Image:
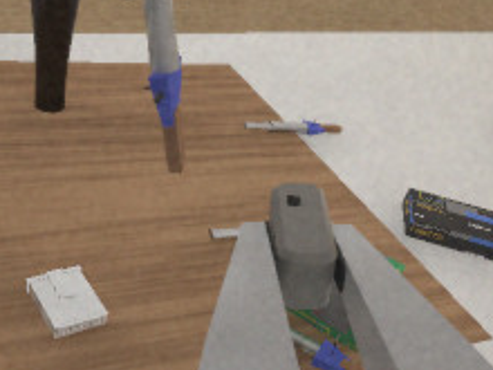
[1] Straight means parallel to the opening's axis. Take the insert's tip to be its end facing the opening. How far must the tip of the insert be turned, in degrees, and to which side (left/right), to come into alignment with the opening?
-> 5.3 degrees, left

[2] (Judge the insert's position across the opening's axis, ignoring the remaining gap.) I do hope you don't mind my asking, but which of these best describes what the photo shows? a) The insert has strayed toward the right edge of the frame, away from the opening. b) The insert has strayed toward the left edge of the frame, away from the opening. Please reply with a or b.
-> b

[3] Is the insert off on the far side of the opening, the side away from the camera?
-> No

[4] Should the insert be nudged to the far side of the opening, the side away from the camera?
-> Yes
